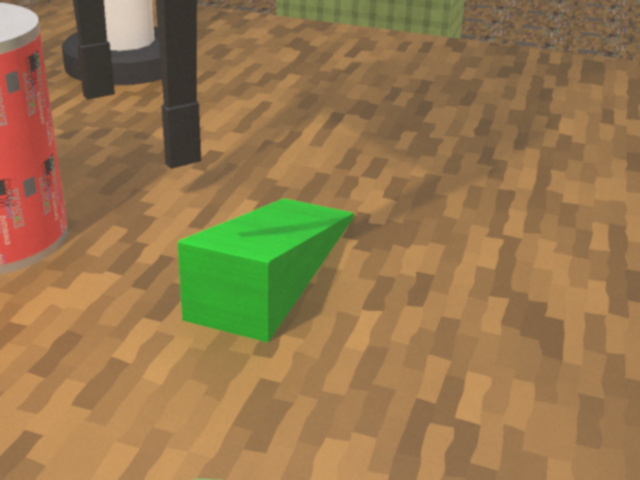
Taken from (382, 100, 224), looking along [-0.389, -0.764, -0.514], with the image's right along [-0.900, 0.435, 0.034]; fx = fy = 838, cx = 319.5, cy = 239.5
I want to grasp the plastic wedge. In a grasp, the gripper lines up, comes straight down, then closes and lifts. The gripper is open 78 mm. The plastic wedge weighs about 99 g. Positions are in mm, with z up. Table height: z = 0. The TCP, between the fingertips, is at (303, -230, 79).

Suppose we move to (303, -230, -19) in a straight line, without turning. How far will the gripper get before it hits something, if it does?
About 39 mm
